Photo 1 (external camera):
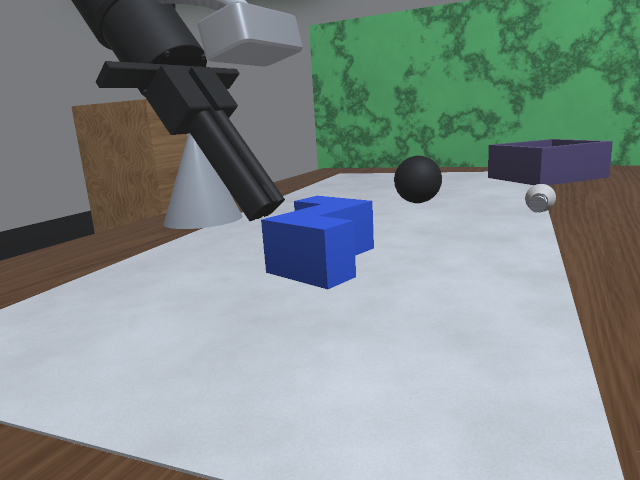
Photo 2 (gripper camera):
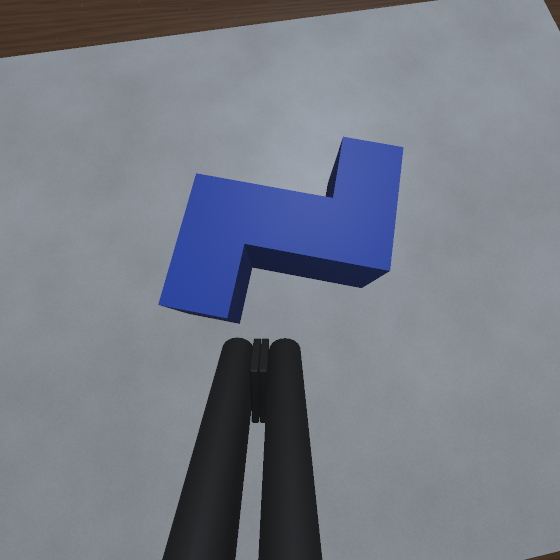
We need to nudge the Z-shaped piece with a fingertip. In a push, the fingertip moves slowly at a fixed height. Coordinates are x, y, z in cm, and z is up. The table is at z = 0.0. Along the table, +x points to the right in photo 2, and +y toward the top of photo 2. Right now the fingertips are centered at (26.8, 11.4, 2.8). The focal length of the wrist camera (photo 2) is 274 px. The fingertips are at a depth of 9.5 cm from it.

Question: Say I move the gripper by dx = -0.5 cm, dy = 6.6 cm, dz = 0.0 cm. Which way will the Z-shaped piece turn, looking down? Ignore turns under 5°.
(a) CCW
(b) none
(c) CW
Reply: c
